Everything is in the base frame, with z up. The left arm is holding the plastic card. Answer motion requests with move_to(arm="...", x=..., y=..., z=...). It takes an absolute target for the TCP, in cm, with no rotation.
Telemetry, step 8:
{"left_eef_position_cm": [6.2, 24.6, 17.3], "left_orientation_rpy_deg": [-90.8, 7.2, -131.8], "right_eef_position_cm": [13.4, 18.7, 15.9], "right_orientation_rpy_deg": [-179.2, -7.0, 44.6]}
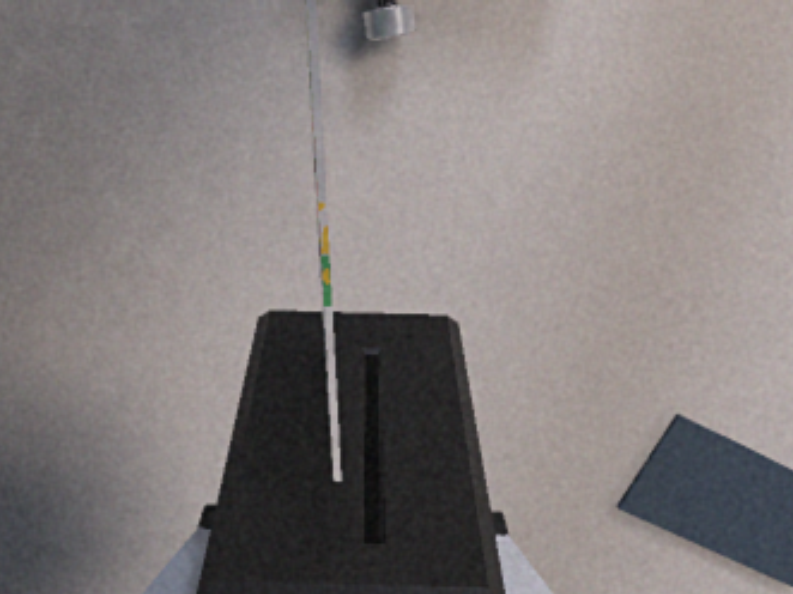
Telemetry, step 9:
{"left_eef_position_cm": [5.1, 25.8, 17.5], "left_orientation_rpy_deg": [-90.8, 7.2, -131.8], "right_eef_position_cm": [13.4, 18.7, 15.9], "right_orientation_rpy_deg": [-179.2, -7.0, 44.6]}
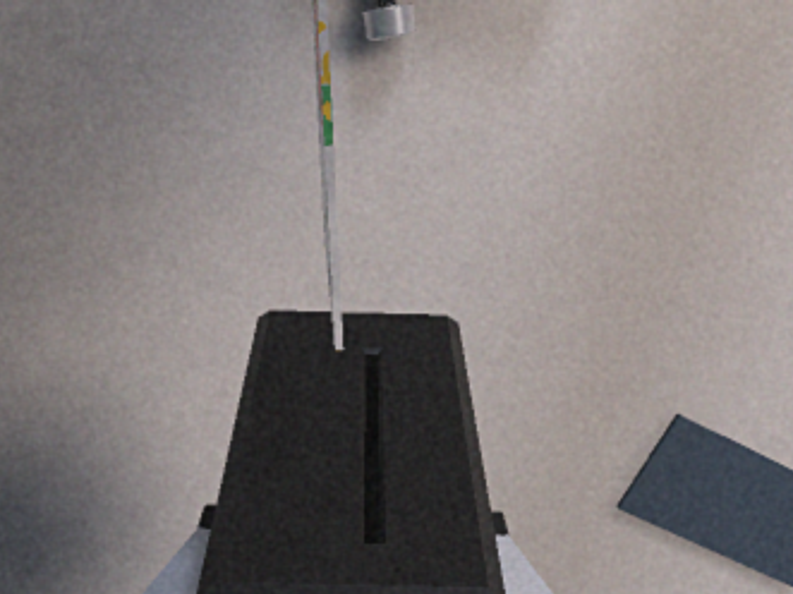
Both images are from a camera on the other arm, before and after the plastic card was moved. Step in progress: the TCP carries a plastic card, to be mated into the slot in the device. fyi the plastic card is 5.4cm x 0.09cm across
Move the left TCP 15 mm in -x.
move_to(arm="left", x=3.6, y=25.8, z=17.5)
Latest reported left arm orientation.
[-90.8, 7.2, -131.8]
